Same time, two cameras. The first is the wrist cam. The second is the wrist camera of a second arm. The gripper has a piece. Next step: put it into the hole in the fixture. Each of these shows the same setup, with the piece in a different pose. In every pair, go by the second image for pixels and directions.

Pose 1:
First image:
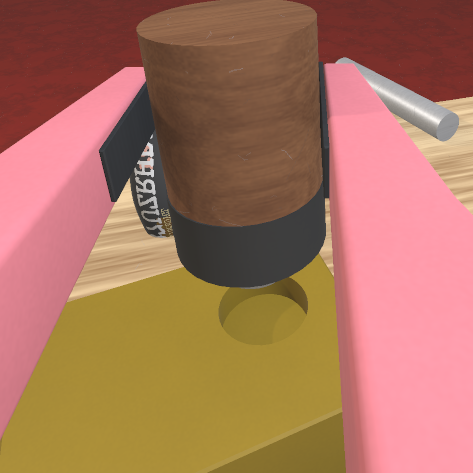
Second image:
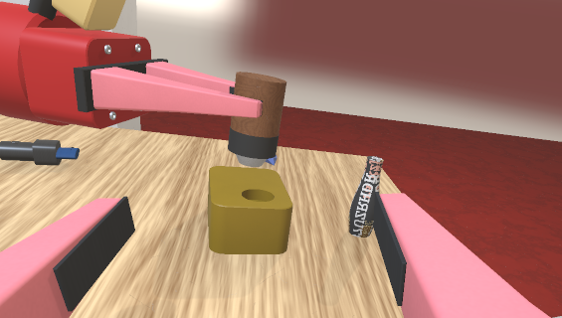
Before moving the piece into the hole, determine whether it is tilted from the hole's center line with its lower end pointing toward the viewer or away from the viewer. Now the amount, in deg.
toward, 1°

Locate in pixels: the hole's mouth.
(258, 195)

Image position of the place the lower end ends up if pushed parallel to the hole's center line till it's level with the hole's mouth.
(247, 193)

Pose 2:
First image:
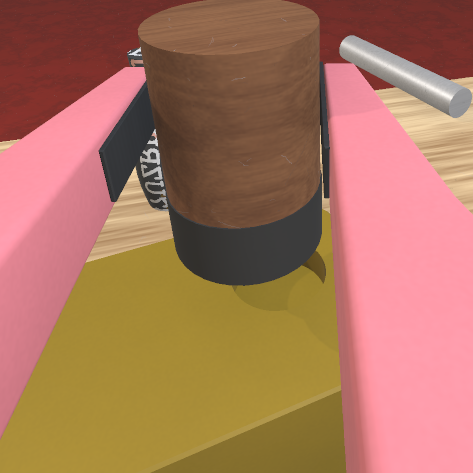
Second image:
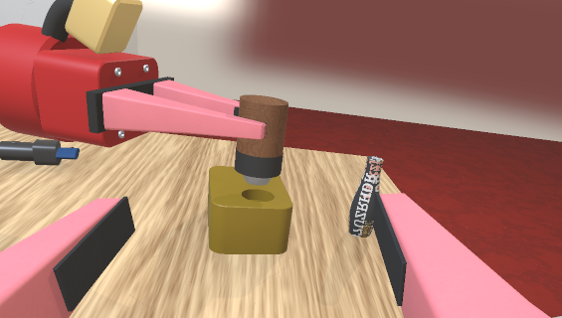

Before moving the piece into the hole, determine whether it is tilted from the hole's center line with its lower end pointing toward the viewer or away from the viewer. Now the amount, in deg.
0°

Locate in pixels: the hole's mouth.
(258, 195)

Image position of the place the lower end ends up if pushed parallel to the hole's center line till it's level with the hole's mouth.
(255, 191)
